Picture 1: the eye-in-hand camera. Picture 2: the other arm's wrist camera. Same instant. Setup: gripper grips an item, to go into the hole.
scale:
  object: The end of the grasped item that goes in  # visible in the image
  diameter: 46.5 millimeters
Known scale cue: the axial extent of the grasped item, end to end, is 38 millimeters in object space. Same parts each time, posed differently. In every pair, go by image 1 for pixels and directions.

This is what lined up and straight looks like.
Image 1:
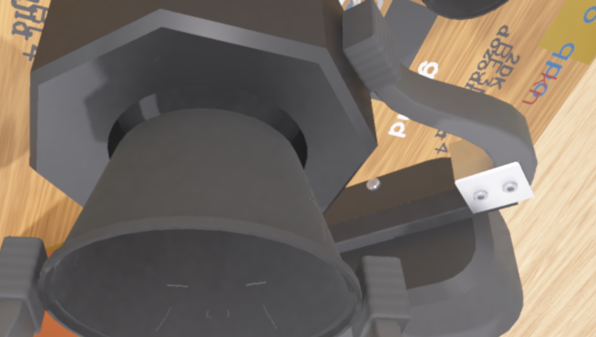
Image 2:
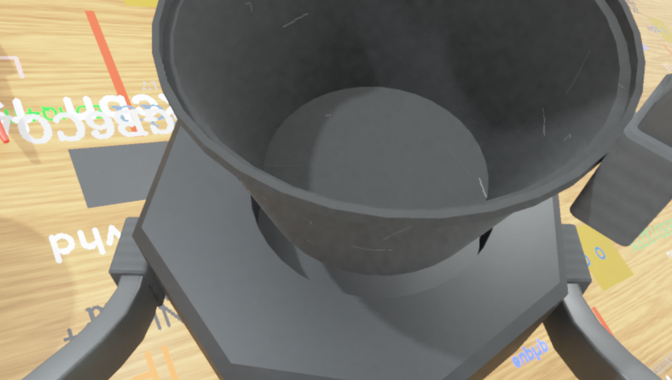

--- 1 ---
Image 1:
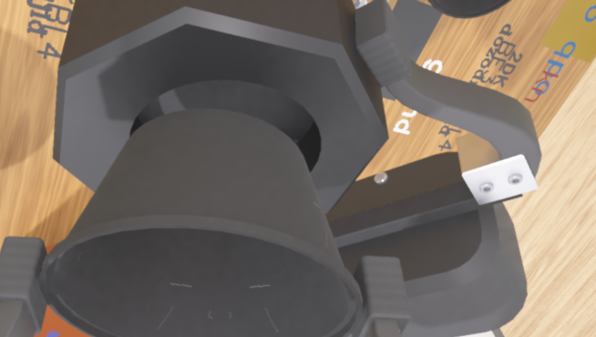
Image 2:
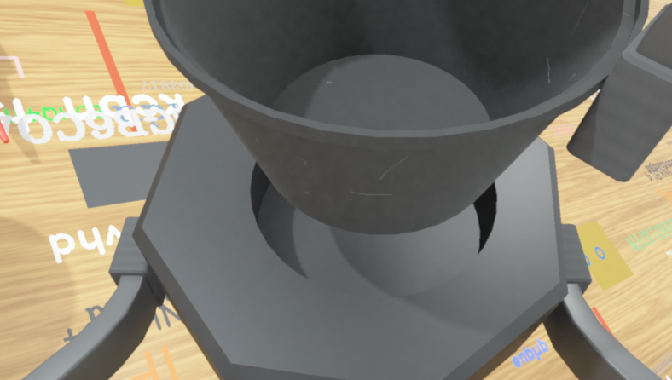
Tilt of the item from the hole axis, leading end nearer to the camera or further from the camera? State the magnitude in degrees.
0°

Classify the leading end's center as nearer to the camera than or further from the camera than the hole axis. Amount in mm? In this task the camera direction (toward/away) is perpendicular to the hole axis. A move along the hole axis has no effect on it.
3.7 mm nearer

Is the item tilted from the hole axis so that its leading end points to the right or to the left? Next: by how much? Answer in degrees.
3° right
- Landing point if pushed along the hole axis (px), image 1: (214, 141)

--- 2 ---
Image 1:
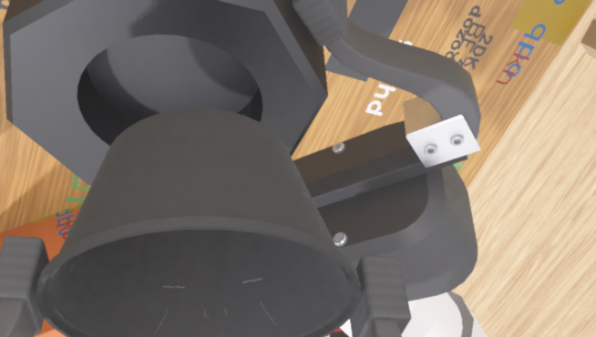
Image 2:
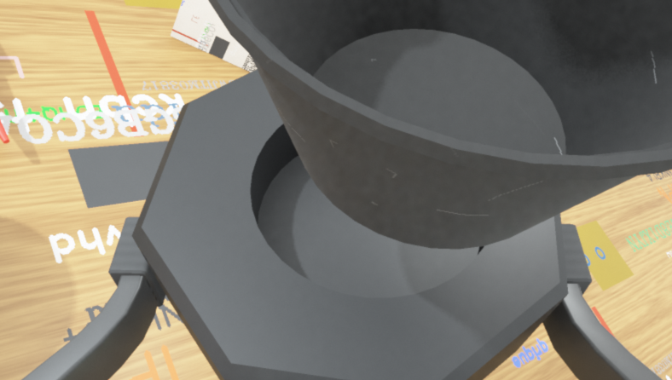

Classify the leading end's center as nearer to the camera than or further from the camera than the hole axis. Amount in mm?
2.5 mm nearer

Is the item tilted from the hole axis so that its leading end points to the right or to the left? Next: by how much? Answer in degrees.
3° left
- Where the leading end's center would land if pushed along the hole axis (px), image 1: (202, 105)
